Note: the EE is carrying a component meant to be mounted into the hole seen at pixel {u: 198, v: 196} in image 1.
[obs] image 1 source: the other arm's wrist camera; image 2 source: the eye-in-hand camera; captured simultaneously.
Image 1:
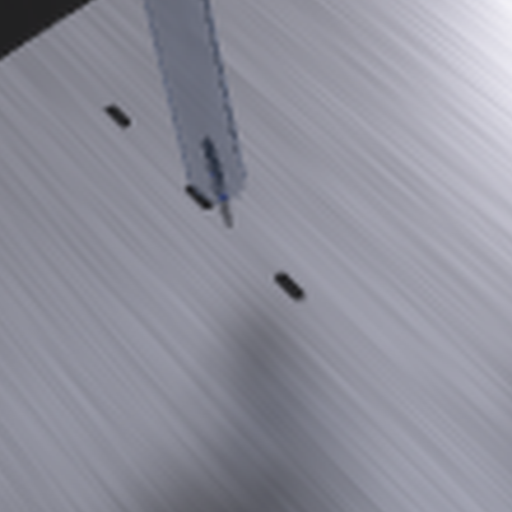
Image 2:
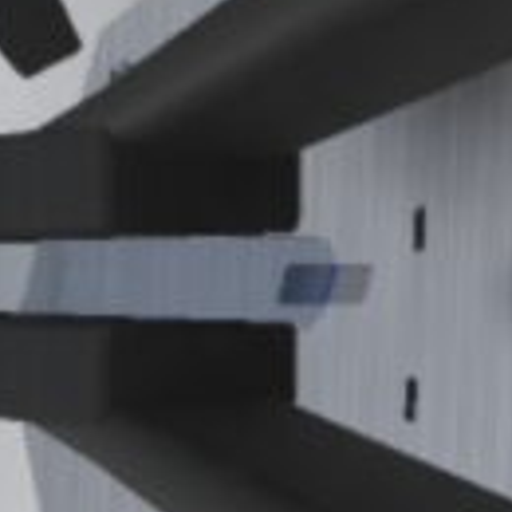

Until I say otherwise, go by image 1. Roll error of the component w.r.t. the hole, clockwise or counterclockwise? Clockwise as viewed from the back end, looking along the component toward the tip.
clockwise
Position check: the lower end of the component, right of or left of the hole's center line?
right
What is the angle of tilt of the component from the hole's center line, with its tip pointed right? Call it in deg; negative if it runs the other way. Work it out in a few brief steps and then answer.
Tip at (225, 214)
20 mm back along its center line: (193, 78)
If it were straight, that would be at (193, 79)
The difference has a component of 0.9 px right
At about 10.63 px/mm, that's 0.9 / 10.63 = 0.1 mm
Its back end leans asin(0.1 / 20) = 0° that way
Answer: 0
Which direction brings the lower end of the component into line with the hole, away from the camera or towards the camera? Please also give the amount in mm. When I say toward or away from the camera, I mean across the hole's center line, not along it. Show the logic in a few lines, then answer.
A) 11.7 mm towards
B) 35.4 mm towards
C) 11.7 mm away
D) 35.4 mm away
Image 1: tip at (225, 214), hole at (198, 196)
Image 2: tip at (365, 284), hole at (410, 399)
Let g be the gap along the axis, d the offset away from image 1's camera, and s the offset to the right in image 1
s ≈ 2.3 mm
In image 1 it looks -2.4 mm out along the axis: 0.66 g + 0.75 d - 0.01 s = -2.4
In image 2 it looks -11.2 mm across the axis (down is positive): 0.85 d - 0.53 s = -11.2
Solving: g = 9.7 mm, d = -11.7 mm
Answer: C
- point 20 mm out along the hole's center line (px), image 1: (167, 72)
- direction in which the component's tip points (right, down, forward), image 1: [0.09, 0.71, 0.70]
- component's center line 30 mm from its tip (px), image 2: (109, 283)
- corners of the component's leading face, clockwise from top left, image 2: (368, 263), (375, 266), (362, 305), (356, 302)
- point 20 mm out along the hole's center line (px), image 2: (254, 404)
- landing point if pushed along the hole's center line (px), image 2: (440, 284)
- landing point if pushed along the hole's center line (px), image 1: (239, 271)
